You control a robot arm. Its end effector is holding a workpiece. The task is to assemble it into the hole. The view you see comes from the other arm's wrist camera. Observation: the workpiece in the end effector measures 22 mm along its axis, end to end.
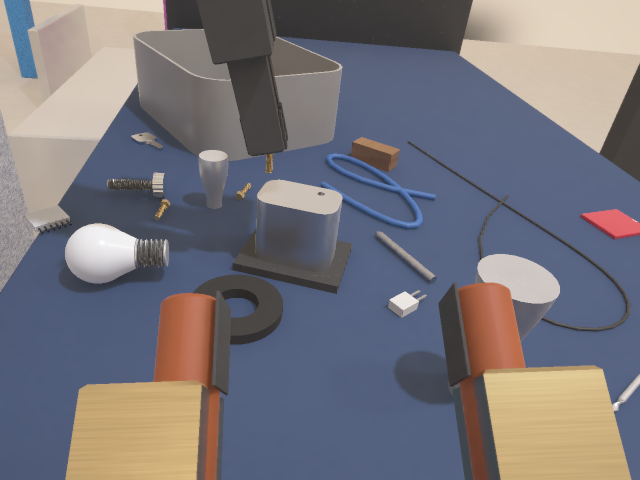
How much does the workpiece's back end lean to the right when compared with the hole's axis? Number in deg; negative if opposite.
1
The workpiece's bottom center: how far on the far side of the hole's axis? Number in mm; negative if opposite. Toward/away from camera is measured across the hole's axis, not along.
-1.4
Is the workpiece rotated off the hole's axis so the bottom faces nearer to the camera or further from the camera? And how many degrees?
Unclear from this view: probably between 5° nearer and 24° further. A closer look or another angle would help.
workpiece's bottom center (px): x=268, y=171
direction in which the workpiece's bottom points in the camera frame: [-0.12, 0.83, 0.55]
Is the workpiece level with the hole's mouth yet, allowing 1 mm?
no
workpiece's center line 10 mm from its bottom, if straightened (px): x=269, y=156
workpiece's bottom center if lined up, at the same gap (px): x=323, y=175
